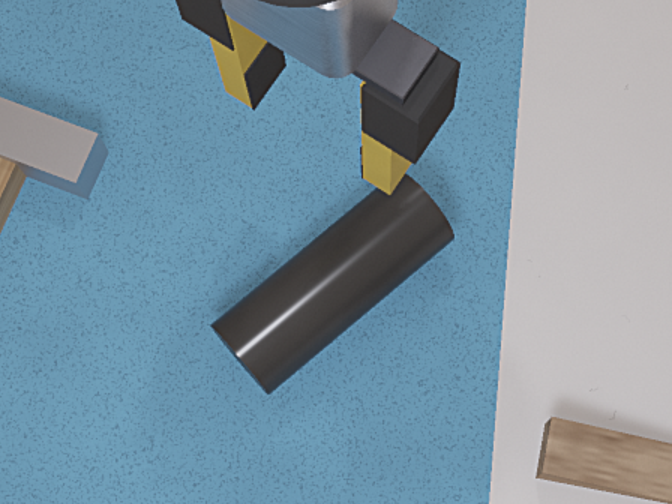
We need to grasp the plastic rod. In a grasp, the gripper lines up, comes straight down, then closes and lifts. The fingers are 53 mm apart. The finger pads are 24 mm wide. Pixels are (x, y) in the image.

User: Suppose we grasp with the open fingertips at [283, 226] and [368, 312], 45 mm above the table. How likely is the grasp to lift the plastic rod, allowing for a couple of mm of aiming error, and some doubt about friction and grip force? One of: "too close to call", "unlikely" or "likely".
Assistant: unlikely
